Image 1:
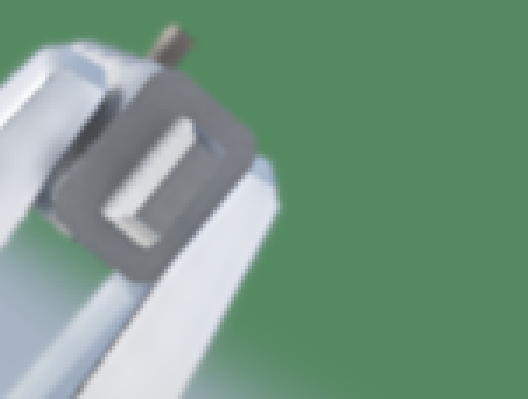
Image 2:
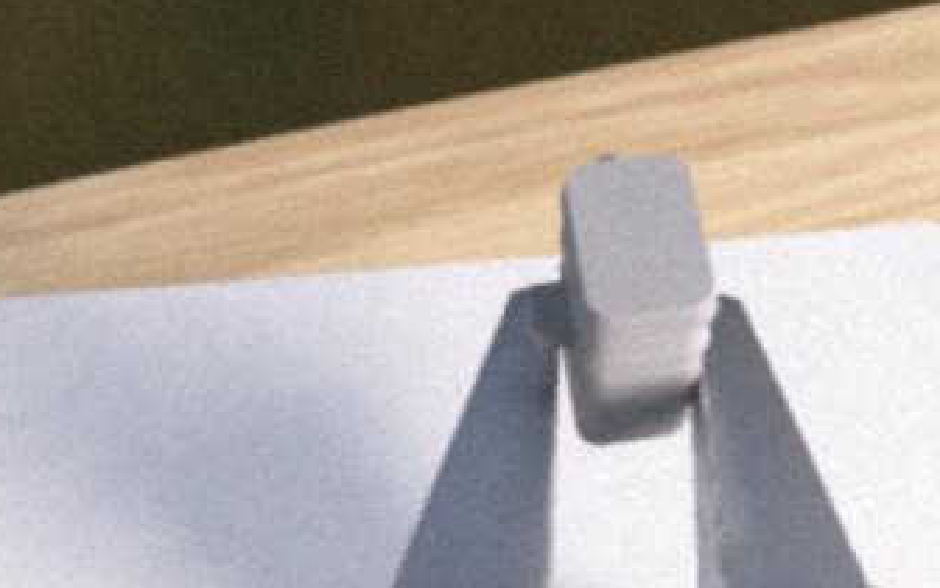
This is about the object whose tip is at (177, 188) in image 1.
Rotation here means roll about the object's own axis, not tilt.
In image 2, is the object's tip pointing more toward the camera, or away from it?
away
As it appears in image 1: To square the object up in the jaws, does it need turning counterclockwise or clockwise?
counterclockwise
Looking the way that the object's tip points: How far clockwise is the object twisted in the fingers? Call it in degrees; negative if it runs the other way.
-11
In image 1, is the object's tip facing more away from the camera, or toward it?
toward
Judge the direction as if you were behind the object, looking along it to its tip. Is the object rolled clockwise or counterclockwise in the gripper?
counterclockwise
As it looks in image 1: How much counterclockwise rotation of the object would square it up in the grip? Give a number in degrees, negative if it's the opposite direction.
+11
